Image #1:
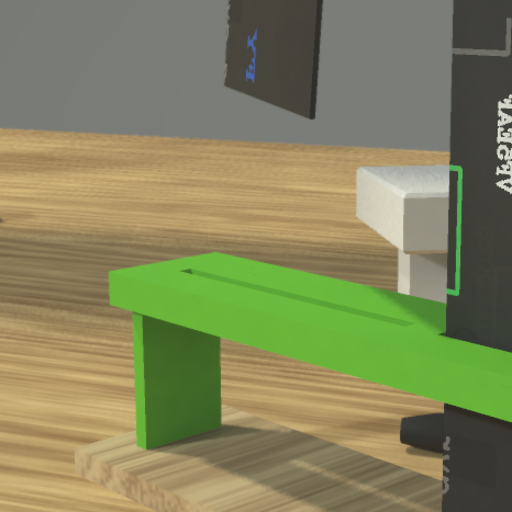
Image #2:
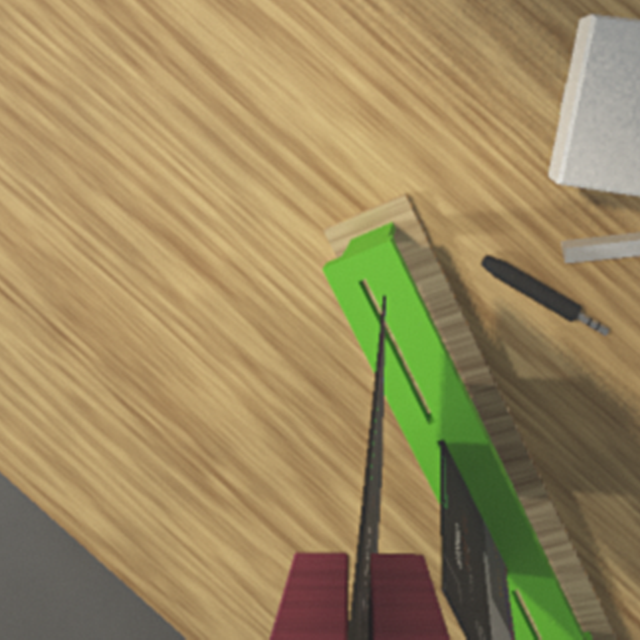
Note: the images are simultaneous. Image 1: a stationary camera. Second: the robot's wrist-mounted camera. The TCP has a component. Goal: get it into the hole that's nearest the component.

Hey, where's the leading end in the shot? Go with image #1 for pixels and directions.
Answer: [264, 101]
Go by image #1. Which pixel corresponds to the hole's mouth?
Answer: [287, 294]
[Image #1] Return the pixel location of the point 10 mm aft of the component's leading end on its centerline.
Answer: [267, 41]
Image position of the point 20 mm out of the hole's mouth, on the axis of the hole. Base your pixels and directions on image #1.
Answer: [286, 178]
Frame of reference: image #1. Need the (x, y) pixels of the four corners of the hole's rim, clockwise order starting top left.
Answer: [178, 270], [190, 268], [416, 323], [404, 326]
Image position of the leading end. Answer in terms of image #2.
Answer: [382, 387]
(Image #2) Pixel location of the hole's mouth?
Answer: [397, 352]
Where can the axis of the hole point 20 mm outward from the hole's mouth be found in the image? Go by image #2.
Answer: [392, 387]
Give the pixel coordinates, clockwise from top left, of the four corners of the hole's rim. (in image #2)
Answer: [357, 281], [365, 278], [435, 422], [428, 424]
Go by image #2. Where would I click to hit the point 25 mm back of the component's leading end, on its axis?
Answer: [377, 456]
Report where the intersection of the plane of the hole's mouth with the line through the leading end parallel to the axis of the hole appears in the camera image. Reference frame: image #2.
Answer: [393, 330]
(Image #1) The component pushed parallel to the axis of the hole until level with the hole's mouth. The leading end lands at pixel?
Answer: [266, 285]
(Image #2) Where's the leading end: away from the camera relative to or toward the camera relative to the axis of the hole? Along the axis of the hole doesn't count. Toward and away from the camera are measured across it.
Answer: toward
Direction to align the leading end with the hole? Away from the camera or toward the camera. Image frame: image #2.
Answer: away
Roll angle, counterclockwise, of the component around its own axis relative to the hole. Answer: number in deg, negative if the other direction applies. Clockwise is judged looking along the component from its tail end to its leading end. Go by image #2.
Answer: -26
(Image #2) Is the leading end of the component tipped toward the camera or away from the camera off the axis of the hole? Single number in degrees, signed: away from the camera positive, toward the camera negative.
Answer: -1
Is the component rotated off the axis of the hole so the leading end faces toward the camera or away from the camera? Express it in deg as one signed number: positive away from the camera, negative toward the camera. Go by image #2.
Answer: -1
